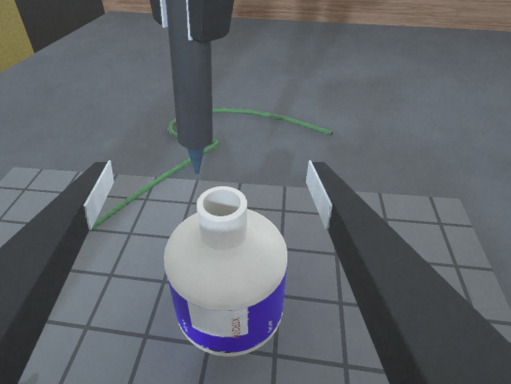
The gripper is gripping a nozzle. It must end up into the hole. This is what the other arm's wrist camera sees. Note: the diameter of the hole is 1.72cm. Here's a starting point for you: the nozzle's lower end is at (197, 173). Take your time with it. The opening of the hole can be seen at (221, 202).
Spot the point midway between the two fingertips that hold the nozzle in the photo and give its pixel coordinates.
(189, 30)

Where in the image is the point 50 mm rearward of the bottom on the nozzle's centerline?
(191, 71)

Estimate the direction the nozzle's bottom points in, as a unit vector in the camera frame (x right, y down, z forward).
[0.01, 0.78, 0.63]

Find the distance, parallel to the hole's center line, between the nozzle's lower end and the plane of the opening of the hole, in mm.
8 mm

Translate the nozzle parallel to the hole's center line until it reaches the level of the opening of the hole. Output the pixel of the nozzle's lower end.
(198, 185)

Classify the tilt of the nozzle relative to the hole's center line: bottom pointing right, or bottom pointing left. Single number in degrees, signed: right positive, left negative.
-3

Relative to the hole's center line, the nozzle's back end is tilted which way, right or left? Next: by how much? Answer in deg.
Right, 3 degrees

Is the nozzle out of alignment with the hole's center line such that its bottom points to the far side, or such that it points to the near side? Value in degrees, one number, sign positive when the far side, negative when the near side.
0

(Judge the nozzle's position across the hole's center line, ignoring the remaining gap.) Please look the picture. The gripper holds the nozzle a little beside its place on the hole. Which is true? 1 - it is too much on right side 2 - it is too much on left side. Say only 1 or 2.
2

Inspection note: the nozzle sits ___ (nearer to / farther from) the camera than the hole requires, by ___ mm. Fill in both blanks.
Farther from, 13 mm

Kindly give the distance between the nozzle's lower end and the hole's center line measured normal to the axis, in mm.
17 mm
